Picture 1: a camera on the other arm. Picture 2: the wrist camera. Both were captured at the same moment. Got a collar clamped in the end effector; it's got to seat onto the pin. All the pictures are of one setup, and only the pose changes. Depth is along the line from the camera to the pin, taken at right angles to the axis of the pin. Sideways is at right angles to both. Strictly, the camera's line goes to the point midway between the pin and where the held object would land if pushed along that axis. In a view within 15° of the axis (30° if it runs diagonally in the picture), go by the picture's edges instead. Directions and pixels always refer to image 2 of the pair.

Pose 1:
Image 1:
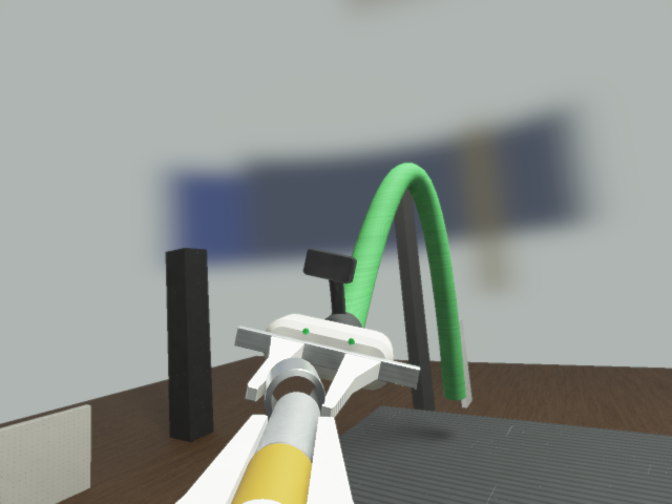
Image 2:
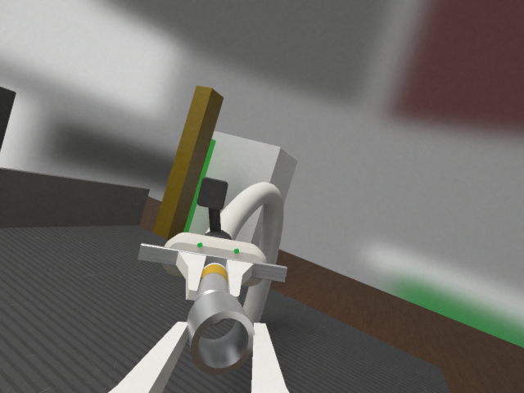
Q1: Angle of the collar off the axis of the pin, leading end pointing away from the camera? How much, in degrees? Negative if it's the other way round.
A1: -5
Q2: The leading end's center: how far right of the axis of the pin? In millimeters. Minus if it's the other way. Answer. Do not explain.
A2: 2.3
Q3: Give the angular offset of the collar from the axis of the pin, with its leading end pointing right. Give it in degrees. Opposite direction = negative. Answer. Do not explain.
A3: -11

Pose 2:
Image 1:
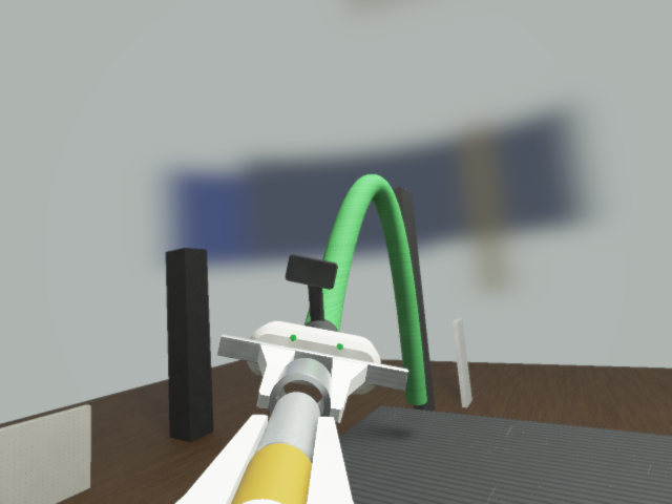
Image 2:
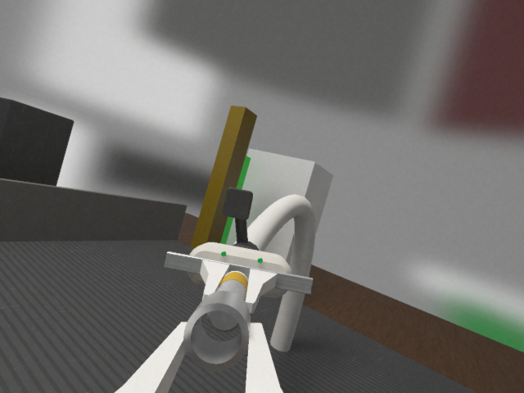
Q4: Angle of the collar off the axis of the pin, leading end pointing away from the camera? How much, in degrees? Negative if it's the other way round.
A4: 0
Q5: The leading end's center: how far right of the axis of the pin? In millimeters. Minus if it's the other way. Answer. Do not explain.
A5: -0.1
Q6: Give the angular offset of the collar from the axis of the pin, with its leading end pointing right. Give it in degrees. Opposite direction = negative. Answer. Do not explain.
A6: 0
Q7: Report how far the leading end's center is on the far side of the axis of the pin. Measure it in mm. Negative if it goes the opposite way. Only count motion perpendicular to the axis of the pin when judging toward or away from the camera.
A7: -0.4

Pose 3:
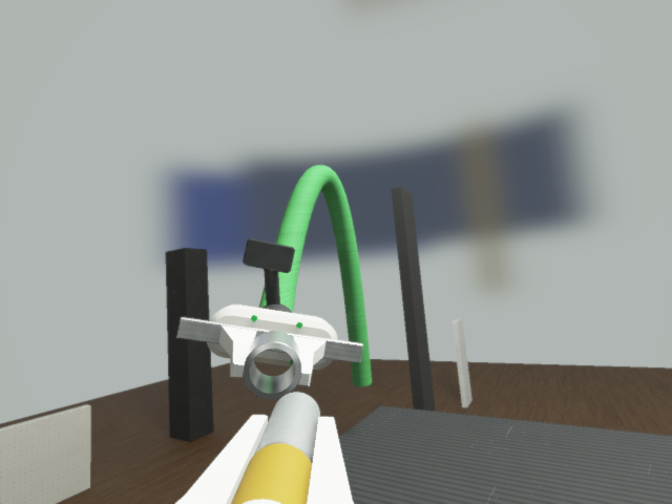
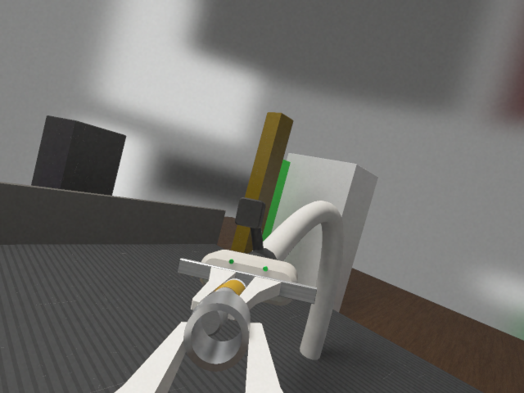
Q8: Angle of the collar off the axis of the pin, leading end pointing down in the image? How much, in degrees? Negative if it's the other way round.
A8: 0
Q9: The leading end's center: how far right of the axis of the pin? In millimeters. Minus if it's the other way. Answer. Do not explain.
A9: 15.7
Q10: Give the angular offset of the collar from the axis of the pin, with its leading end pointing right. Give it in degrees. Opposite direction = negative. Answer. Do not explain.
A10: -9
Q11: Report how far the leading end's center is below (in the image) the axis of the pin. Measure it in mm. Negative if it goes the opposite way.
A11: -7.8

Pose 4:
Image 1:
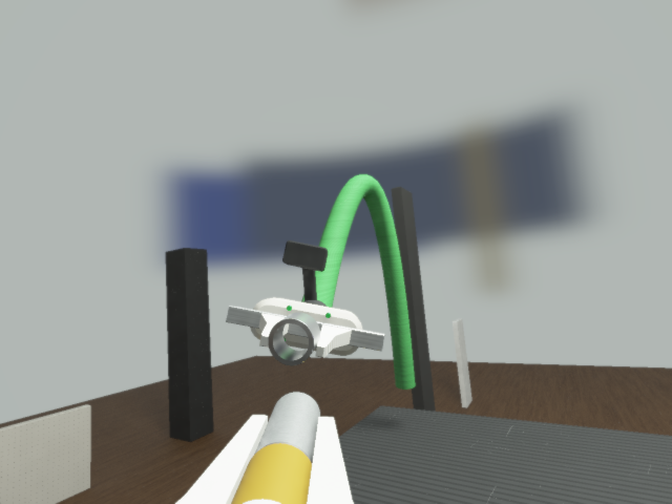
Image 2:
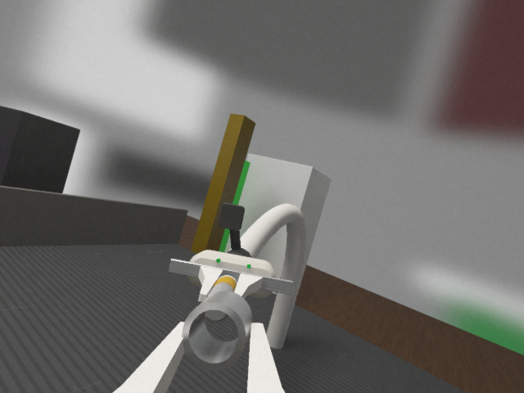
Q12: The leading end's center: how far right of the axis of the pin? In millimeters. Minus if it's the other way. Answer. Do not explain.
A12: 7.6
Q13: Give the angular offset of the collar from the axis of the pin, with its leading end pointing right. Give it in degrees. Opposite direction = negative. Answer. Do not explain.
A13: 6
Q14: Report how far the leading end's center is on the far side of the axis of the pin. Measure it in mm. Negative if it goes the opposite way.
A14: -16.5

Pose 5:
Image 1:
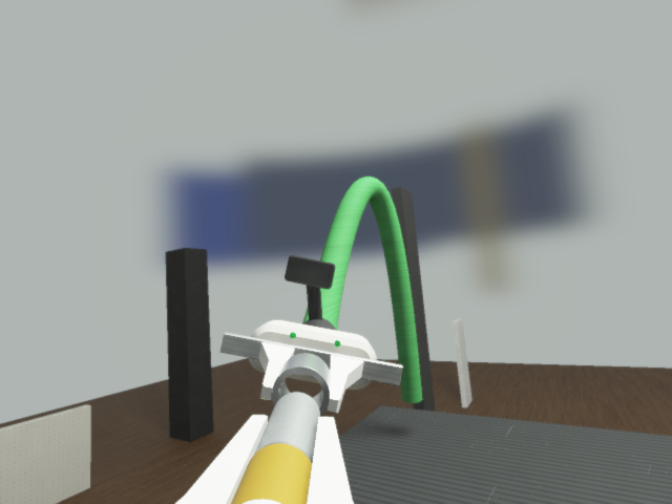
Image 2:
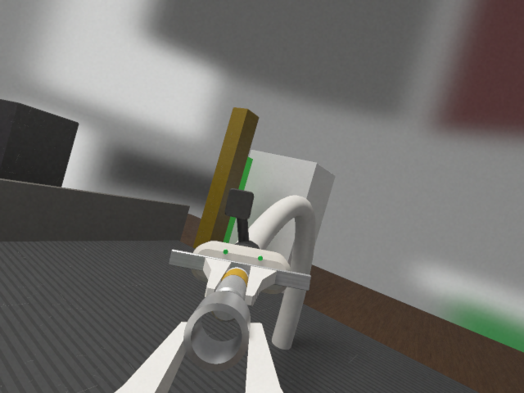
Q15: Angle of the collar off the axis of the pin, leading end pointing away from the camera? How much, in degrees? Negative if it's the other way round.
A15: 0
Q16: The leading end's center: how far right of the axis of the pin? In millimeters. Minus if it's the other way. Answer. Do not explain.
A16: 0.9
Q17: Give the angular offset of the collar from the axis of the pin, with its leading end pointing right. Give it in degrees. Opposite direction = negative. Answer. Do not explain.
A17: 0
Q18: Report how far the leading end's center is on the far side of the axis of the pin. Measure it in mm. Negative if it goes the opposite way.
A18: 0.3
